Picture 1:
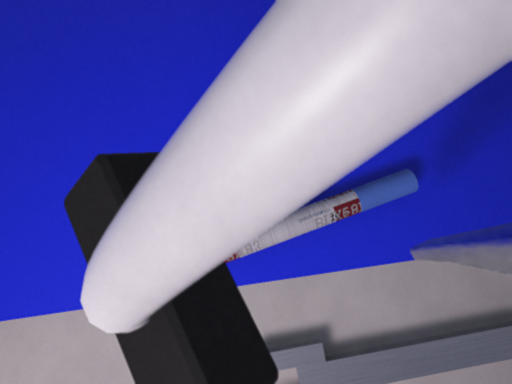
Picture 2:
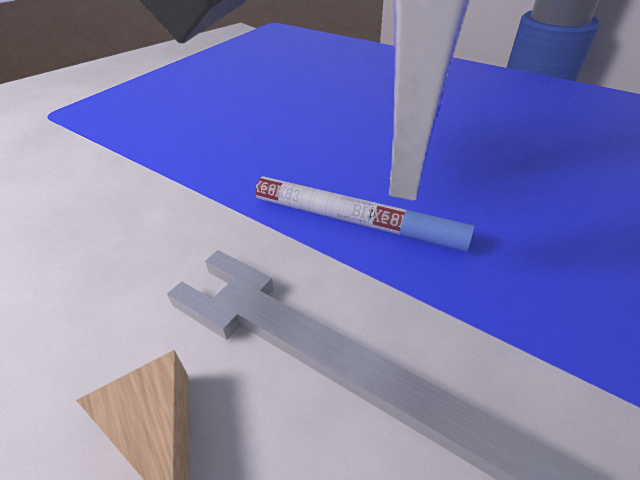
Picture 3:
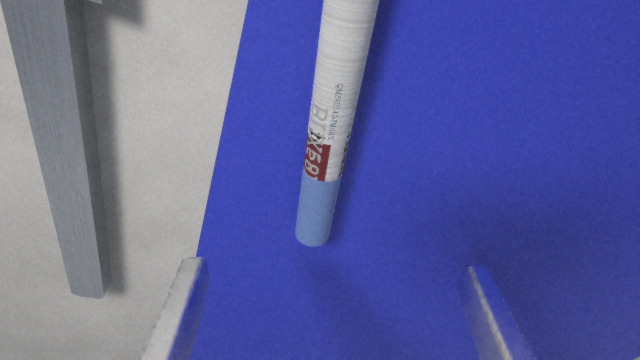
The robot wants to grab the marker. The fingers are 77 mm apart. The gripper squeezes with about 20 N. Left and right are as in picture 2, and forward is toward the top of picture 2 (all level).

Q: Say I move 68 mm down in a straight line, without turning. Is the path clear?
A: No.
